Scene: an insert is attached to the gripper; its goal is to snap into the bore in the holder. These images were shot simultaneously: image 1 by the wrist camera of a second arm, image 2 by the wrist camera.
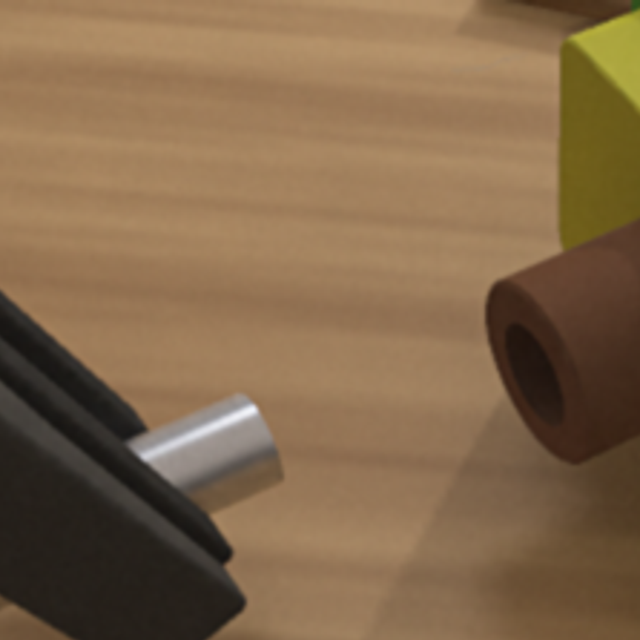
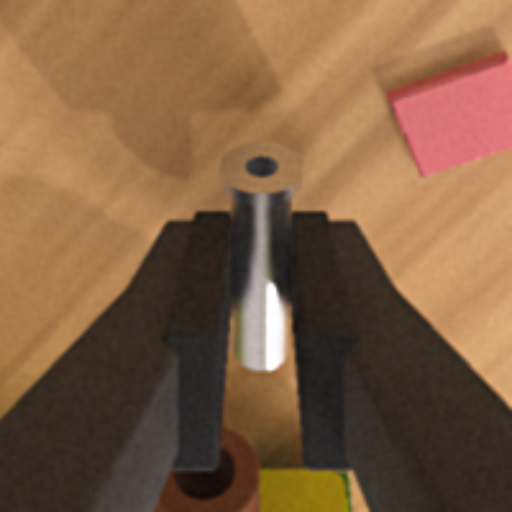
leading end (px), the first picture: [259, 438]
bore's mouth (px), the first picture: [534, 375]
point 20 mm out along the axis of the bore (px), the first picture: [331, 468]
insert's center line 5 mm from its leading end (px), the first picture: [207, 461]
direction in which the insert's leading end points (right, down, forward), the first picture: [0.82, -0.44, 0.36]
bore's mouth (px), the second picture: [204, 470]
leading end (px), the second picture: [260, 346]
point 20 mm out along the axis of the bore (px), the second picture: [201, 377]
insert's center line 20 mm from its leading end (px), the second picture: [261, 241]
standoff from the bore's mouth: 23 mm
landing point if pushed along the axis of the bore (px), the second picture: [260, 452]
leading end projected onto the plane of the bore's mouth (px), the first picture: [483, 338]
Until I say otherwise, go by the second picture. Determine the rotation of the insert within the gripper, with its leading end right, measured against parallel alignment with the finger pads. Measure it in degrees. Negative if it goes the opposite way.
0
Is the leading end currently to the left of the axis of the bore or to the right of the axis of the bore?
right
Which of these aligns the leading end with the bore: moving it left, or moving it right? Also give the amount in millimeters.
9 mm left
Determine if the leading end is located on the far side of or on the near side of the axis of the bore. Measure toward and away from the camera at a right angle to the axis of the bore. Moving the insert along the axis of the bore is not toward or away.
far side
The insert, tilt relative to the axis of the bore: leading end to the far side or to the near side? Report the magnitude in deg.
0°
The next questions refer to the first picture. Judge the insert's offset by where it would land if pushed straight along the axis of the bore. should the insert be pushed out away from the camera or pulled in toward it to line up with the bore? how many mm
pulled in toward the camera, 8 mm
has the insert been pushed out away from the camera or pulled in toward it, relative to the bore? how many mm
pushed out away from the camera, 8 mm
